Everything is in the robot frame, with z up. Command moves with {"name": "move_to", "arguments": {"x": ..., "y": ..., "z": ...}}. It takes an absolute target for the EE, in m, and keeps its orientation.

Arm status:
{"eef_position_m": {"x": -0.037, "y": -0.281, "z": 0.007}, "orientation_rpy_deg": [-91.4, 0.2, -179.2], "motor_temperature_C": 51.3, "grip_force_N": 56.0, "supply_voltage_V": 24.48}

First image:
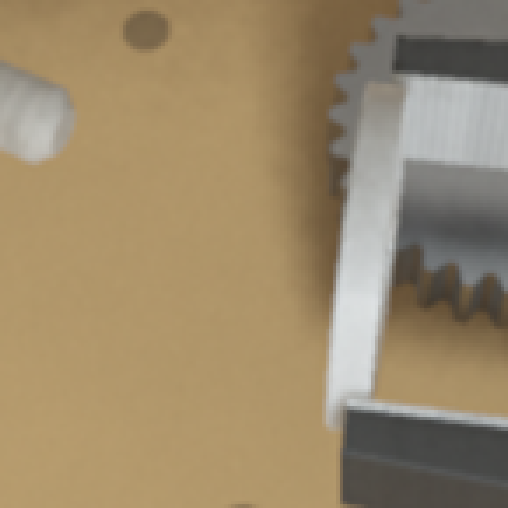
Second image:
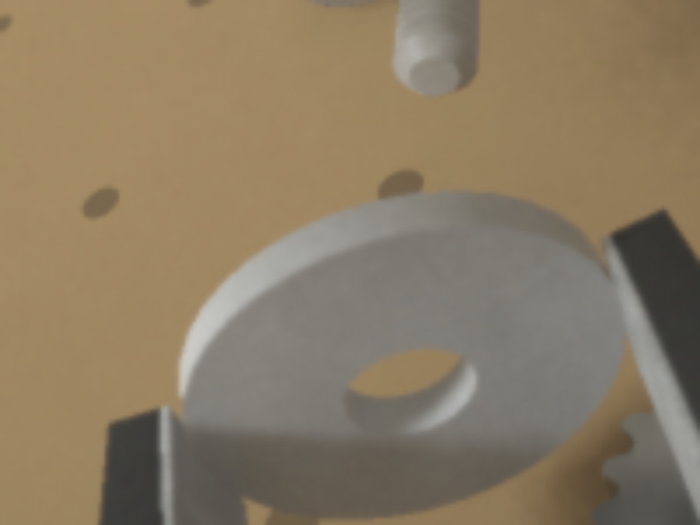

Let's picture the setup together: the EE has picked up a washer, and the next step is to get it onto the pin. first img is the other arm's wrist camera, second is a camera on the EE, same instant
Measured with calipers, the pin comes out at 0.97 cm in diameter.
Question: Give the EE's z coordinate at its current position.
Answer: 0.007 m
